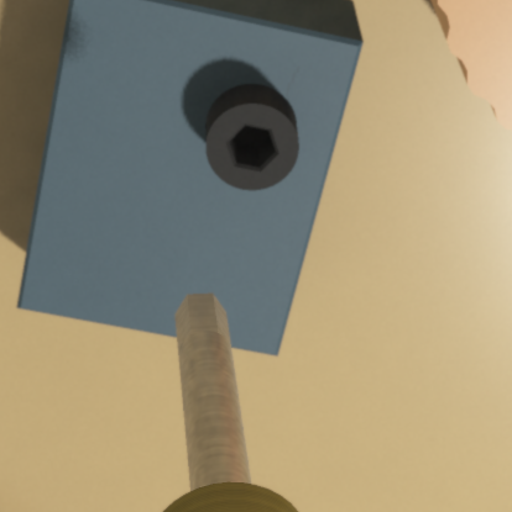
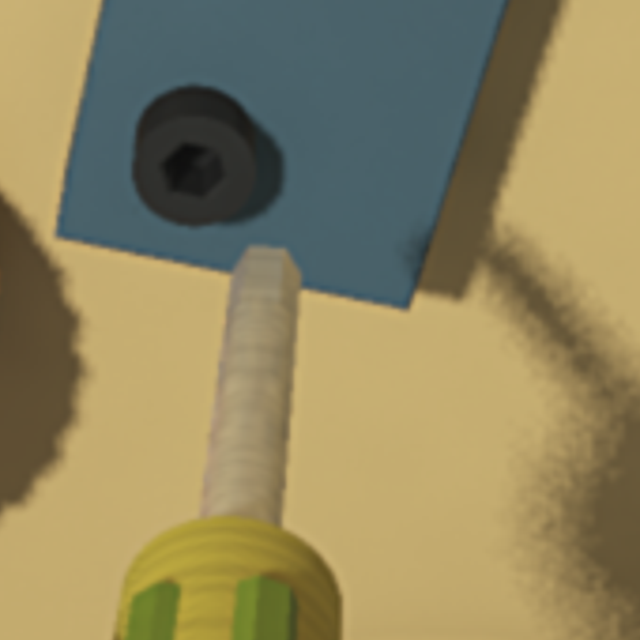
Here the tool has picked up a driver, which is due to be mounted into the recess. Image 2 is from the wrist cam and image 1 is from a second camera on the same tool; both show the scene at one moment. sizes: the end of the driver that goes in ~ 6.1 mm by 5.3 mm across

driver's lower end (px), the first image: (200, 311)
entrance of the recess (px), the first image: (252, 147)
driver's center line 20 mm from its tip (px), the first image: (210, 400)
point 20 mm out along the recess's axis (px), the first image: (256, 211)
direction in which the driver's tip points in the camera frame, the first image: [-0.10, -0.51, 0.85]
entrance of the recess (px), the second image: (193, 172)
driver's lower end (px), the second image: (266, 272)
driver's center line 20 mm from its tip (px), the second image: (253, 396)
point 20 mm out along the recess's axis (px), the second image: (189, 269)
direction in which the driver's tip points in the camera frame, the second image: [0.07, -0.52, 0.85]
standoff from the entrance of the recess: 33 mm
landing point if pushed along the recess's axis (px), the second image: (263, 110)
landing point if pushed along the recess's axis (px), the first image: (201, 195)
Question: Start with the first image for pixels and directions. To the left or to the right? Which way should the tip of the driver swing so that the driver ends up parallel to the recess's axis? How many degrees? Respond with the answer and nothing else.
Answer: 4 degrees right
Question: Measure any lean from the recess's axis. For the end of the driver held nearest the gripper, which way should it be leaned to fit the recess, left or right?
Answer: left
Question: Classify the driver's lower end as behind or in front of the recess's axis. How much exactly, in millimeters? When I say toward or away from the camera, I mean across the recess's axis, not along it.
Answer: 7 mm behind
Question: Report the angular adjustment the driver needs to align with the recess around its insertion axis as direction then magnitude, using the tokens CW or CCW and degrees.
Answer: CW 13
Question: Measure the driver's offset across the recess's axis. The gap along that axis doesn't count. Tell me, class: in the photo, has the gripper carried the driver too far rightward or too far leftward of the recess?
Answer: It has carried it too far leftward.
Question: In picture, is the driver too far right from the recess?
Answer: No
